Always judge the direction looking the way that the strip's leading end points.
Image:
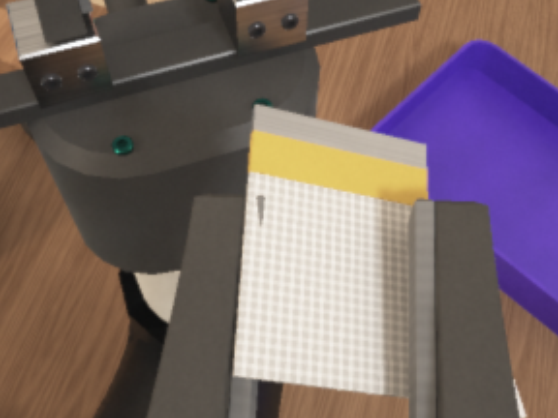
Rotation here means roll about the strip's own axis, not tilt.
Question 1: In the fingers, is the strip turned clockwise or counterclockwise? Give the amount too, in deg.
Clockwise, 22.4 deg
